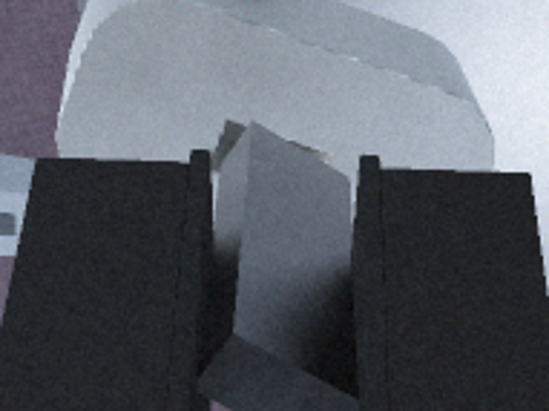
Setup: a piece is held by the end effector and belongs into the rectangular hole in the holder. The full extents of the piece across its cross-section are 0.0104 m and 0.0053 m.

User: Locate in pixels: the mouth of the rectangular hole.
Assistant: (268, 162)
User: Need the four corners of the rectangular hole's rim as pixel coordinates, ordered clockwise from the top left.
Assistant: (227, 121), (329, 154), (308, 201), (207, 169)
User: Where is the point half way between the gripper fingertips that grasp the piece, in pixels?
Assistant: (282, 247)
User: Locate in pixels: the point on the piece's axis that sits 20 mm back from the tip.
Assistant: (282, 285)
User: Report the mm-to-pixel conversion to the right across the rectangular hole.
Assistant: 10.2
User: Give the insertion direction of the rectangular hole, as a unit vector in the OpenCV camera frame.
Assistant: [-0.11, -0.49, 0.86]
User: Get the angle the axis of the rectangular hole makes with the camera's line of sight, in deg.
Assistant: 27
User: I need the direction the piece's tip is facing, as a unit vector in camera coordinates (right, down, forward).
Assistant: [-0.02, -0.47, 0.88]
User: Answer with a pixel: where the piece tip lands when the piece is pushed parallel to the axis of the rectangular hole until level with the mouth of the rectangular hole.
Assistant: (277, 126)
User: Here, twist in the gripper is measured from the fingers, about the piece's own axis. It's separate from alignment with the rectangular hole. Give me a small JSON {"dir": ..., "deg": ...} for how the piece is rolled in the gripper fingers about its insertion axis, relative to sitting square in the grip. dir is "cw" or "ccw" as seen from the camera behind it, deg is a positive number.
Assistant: {"dir": "cw", "deg": 31}
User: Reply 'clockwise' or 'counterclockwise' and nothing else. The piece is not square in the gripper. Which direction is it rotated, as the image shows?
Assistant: clockwise
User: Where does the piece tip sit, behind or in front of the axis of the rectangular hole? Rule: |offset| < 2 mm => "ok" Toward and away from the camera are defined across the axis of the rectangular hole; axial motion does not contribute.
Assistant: In front
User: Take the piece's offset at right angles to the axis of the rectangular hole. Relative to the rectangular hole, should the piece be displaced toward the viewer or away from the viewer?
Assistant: Away from the viewer
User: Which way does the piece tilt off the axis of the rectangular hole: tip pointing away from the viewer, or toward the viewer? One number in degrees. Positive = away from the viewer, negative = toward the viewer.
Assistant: 2
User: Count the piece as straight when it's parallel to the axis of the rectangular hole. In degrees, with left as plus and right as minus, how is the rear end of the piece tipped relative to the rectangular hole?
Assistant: +5°
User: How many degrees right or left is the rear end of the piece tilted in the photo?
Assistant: 5° left.
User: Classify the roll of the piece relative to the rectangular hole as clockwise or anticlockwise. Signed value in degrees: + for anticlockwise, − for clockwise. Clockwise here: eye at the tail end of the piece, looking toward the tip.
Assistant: -11
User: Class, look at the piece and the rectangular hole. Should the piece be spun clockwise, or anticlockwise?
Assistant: anticlockwise
